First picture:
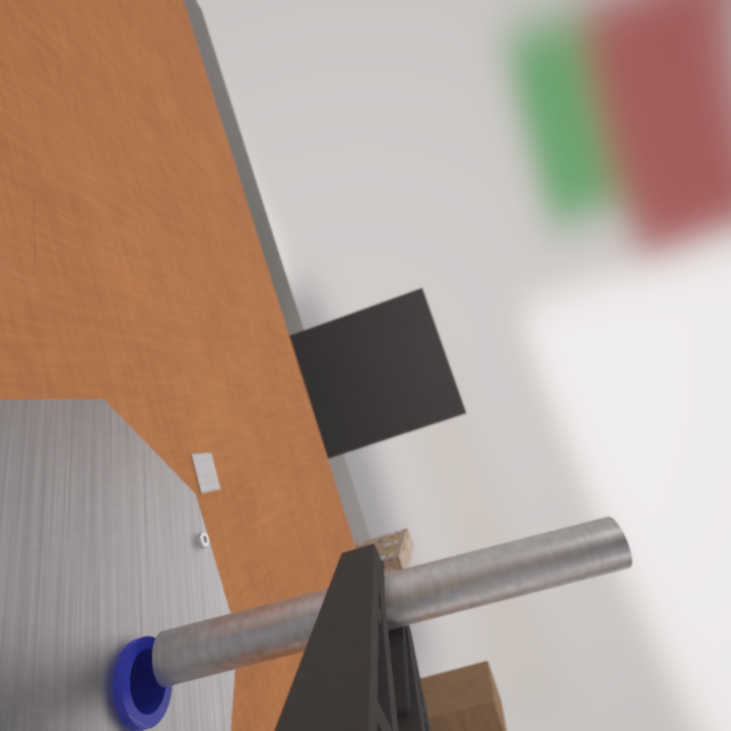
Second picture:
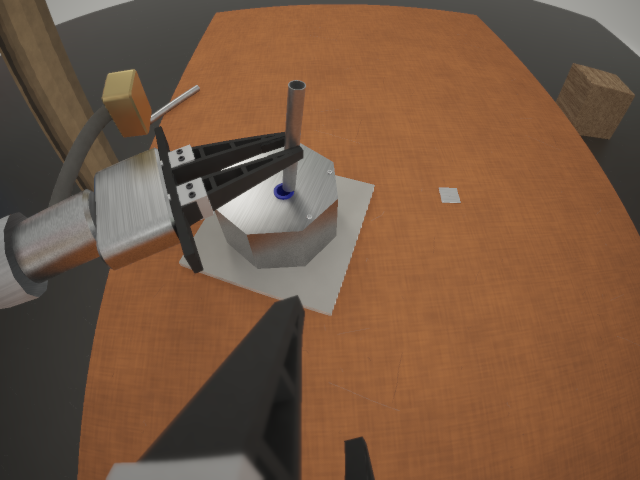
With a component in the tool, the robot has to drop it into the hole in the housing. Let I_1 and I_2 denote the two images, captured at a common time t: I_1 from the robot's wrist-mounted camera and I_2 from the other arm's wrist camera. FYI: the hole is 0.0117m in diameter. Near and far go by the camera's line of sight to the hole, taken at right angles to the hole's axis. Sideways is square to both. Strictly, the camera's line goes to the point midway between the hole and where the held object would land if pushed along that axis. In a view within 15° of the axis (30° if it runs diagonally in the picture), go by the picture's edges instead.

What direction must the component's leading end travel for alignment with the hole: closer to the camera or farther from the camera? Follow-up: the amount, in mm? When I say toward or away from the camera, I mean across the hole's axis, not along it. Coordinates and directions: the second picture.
closer, 1.5 mm
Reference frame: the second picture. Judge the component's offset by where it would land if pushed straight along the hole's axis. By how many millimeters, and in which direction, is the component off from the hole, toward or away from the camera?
1.5 mm away from the camera
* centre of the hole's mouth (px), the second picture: [283, 190]
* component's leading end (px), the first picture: [164, 658]
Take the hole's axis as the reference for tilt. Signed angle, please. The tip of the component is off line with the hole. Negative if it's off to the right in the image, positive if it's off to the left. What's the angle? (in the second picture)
6°
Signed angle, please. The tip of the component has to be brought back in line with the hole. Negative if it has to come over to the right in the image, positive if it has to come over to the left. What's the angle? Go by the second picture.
-6°
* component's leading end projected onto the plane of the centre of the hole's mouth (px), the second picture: [289, 188]
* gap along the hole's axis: 1.6 mm
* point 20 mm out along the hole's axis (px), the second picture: [281, 172]
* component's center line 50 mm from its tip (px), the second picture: [292, 141]
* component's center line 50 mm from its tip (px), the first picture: [397, 598]
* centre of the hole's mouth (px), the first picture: [148, 680]
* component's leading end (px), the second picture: [288, 186]
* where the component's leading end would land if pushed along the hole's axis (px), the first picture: [157, 660]
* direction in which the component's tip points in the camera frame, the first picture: [-0.97, 0.25, 0.01]
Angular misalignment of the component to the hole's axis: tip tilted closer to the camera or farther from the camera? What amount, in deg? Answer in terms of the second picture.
farther, 4 degrees
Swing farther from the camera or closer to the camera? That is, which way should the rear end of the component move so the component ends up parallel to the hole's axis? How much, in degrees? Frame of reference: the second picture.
farther, 4 degrees
